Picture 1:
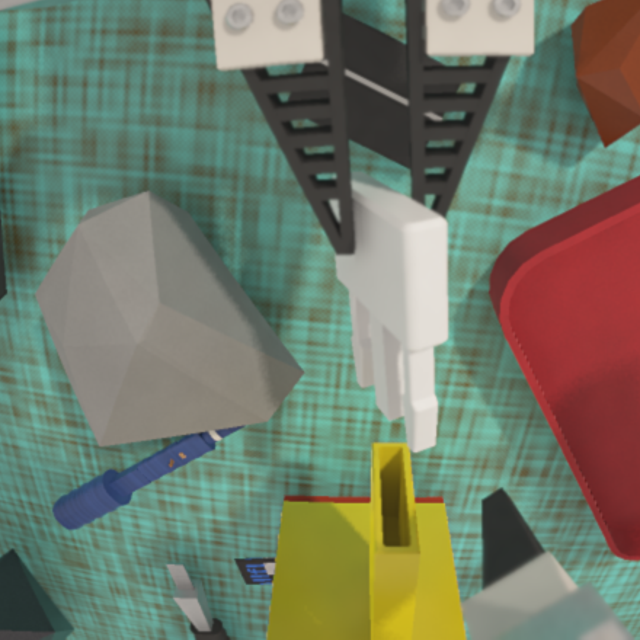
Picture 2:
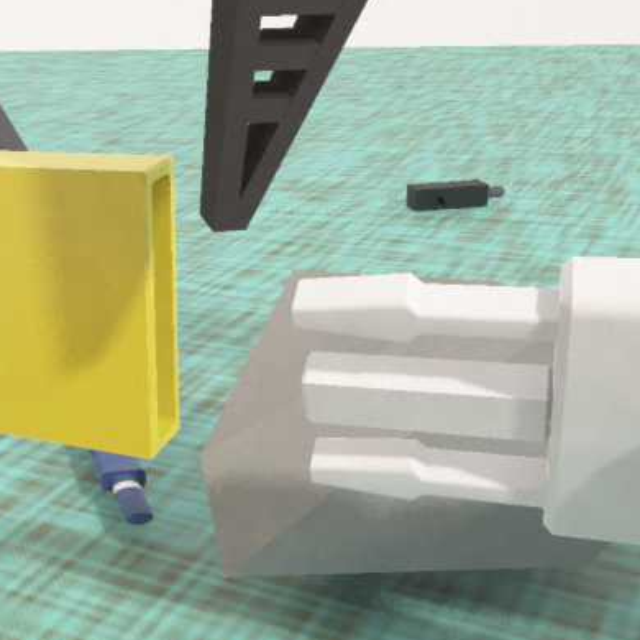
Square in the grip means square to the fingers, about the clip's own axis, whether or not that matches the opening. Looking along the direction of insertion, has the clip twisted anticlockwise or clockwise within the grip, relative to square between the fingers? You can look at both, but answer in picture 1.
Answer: anticlockwise
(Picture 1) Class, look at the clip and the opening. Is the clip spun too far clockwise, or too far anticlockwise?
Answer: anticlockwise
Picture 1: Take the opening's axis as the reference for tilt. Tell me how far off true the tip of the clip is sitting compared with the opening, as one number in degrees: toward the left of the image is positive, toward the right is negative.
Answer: -5°
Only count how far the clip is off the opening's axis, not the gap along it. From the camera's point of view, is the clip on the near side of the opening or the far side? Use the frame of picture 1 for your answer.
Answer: The far side.
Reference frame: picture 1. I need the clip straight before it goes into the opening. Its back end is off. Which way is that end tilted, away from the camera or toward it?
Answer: Toward the camera.
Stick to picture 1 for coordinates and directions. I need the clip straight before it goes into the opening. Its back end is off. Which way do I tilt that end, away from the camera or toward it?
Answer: Away from the camera.
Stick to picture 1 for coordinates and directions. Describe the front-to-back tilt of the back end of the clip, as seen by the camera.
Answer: Leaning toward the camera
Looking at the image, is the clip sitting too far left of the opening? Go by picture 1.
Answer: Yes
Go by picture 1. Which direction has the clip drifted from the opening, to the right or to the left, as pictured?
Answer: It has drifted to the left.
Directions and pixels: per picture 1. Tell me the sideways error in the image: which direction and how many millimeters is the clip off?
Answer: Left, 1 mm
